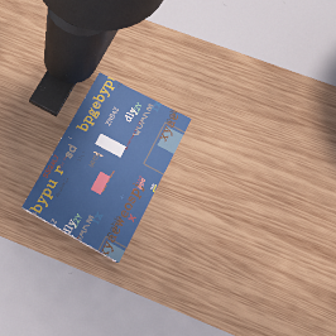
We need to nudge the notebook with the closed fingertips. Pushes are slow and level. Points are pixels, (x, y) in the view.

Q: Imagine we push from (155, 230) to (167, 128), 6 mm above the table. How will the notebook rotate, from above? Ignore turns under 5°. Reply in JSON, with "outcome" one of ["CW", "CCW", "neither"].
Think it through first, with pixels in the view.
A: In the view, it goes mostly up.
The center of mass is at (107, 163).
The push's line passes right of the center of mass.
Pushing up, right of the center of mass, turns it counterclockwise.
Answer: {"outcome": "CCW"}
